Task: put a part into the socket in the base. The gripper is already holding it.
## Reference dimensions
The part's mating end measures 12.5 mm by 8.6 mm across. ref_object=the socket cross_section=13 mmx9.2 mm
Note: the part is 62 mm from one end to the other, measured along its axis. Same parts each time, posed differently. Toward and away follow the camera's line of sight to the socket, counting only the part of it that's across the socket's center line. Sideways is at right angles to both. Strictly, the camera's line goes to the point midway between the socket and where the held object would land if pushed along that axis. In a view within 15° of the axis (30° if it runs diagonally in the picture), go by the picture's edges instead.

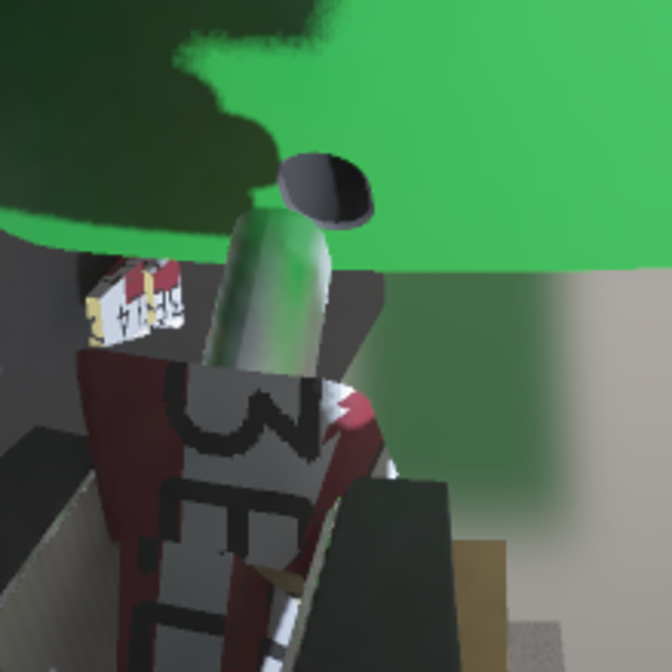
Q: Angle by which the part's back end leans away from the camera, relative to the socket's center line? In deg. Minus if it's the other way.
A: 1
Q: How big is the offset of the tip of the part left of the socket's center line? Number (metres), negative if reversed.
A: 0.003
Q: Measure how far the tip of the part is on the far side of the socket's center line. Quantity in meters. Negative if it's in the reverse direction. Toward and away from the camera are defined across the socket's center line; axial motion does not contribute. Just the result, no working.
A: -0.007
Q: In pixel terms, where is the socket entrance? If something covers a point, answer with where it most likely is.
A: (325, 193)
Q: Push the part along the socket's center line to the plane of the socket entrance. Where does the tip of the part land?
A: (302, 149)

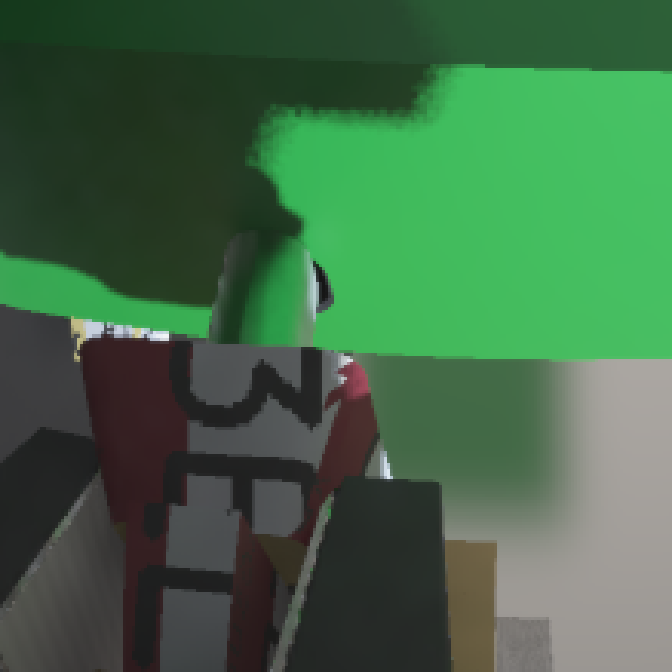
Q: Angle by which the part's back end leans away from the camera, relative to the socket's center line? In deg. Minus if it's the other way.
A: -11
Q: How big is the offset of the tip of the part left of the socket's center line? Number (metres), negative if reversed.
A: 0.001
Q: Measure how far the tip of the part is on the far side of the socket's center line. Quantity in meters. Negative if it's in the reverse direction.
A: -0.004
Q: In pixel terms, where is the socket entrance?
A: (282, 282)
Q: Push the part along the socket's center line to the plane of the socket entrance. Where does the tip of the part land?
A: (275, 258)

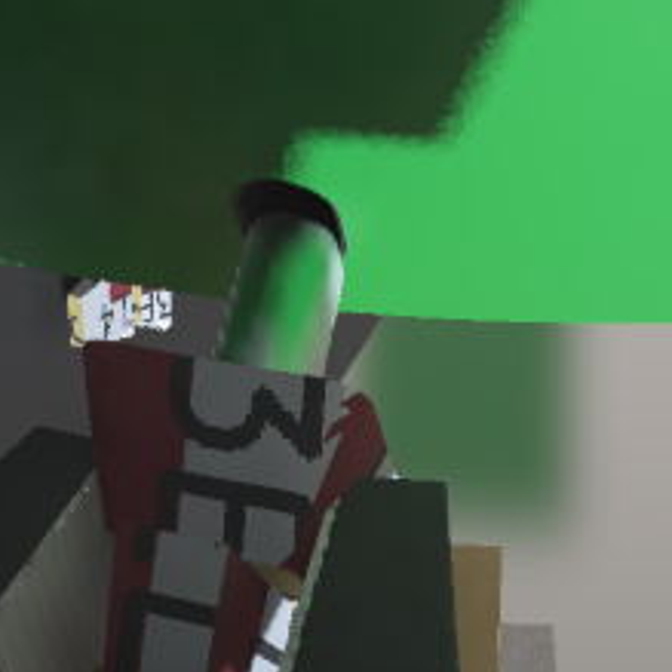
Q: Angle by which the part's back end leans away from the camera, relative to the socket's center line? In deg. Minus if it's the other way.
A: -1
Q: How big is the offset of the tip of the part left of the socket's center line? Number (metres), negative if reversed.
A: -0.001
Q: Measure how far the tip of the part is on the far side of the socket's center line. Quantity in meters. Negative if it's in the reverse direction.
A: 0.003
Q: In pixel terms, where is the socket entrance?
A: (289, 226)
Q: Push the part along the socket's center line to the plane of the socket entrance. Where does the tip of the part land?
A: (298, 246)

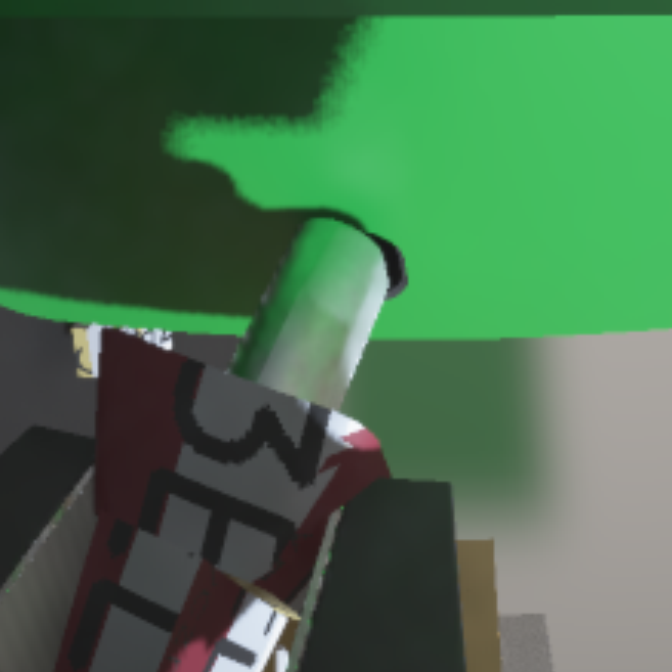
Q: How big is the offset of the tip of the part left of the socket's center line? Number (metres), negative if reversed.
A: 0.001
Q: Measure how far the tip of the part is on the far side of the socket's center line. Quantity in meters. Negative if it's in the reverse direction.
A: -0.004
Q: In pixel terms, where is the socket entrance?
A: (353, 268)
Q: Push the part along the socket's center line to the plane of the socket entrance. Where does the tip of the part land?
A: (345, 243)

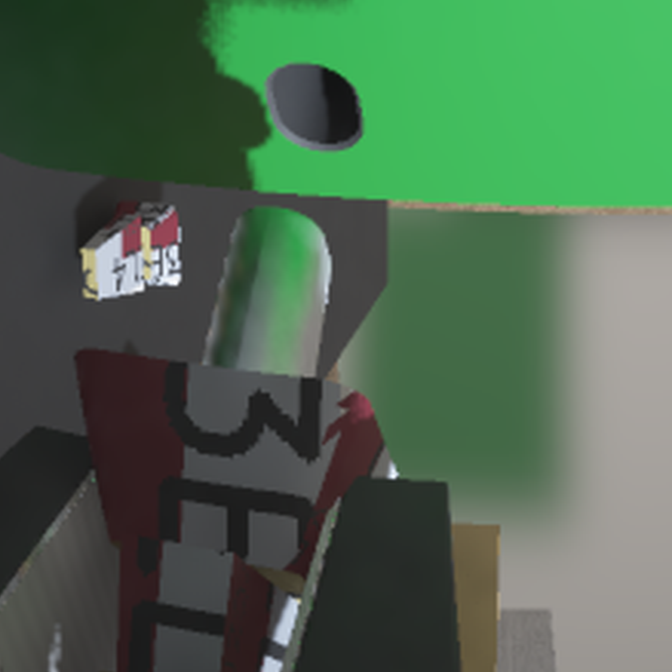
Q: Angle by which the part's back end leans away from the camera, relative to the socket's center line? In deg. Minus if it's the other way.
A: 0
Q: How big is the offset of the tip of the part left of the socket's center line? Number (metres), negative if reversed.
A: 0.000
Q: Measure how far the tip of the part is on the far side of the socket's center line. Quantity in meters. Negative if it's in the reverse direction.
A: 0.000
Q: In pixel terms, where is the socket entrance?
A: (314, 109)
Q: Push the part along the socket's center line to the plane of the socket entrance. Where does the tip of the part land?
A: (314, 109)

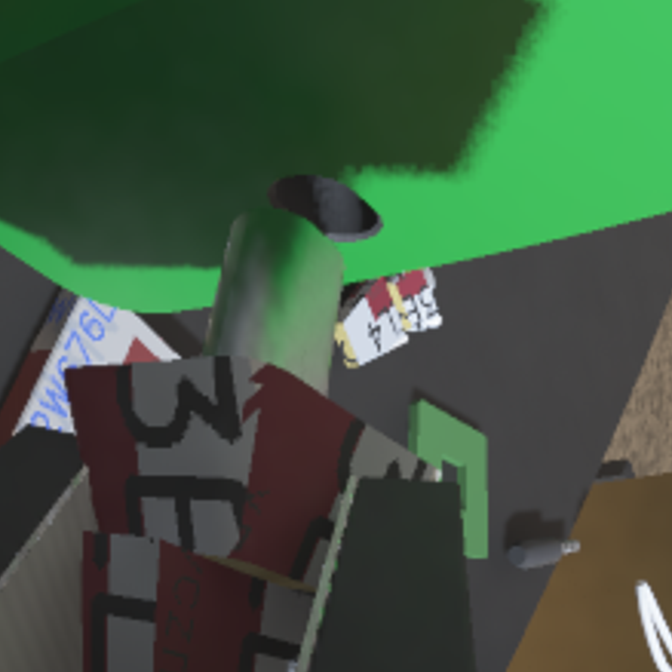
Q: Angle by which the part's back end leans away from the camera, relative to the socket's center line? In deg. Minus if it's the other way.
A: -3
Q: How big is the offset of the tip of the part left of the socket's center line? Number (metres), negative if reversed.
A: 0.003
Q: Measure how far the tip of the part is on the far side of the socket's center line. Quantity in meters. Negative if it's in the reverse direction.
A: -0.008
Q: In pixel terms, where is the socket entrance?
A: (325, 210)
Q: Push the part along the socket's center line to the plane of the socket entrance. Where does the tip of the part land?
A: (301, 166)

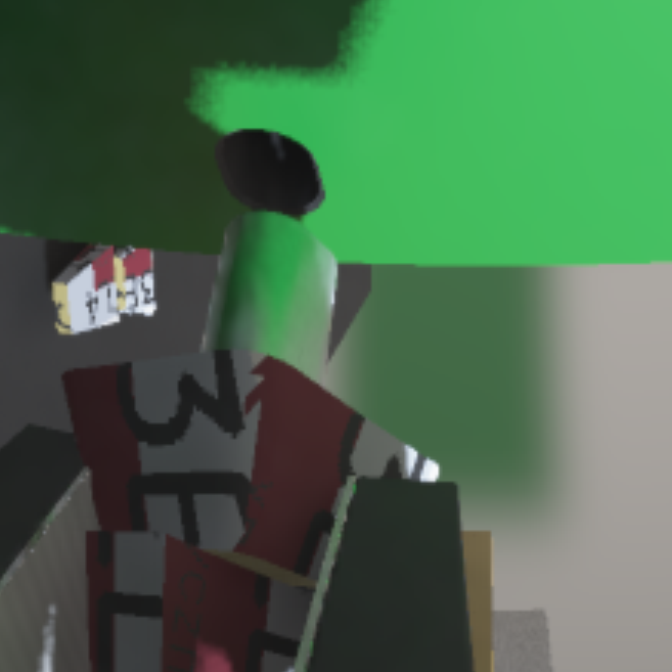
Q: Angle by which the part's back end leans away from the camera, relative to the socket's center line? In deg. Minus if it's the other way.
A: -2
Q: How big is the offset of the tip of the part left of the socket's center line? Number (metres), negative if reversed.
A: -0.002
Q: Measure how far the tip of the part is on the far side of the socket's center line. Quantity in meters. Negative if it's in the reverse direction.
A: 0.002
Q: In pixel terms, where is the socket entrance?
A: (270, 175)
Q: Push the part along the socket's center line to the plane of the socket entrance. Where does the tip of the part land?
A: (292, 192)

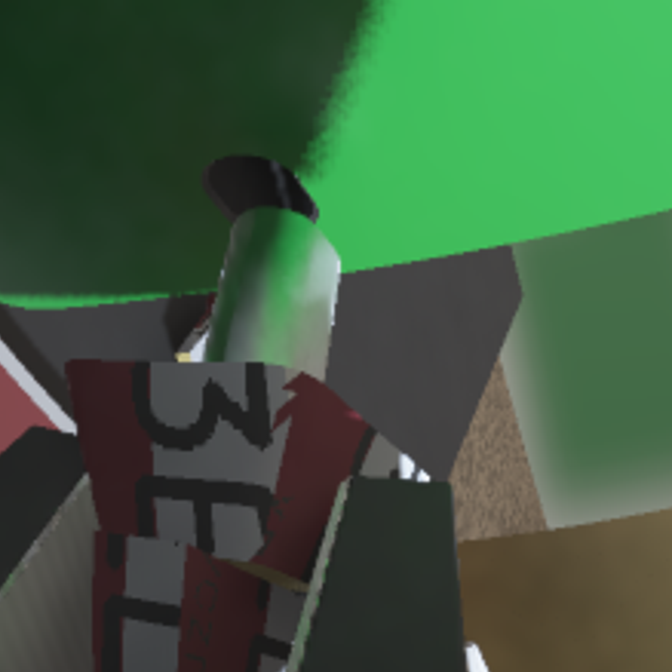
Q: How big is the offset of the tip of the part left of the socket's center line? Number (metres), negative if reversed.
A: -0.003
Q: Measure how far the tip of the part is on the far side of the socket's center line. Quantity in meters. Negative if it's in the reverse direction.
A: -0.002
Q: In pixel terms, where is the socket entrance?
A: (260, 198)
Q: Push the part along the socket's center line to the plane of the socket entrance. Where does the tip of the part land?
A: (293, 189)
